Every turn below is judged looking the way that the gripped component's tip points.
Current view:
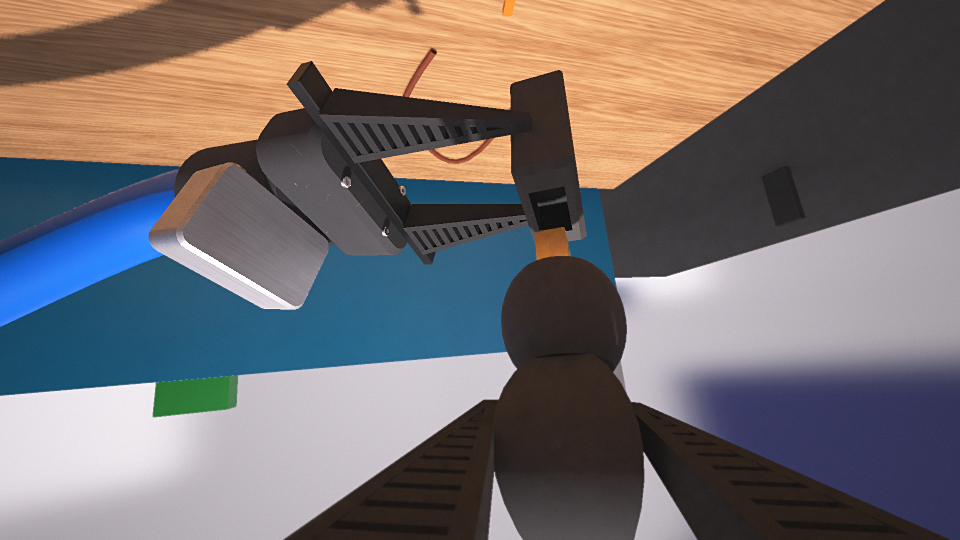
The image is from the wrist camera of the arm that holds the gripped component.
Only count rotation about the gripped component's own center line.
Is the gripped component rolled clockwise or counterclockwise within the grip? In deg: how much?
Counterclockwise, 13°

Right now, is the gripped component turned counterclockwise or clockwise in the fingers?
Counterclockwise
